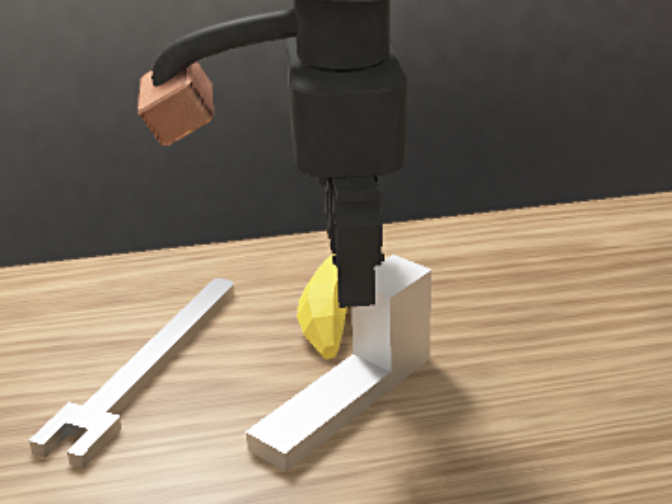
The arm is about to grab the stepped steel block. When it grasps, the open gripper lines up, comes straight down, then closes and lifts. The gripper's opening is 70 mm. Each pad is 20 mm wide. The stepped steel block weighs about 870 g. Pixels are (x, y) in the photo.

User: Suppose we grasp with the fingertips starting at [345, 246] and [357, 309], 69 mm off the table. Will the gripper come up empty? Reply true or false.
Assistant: true
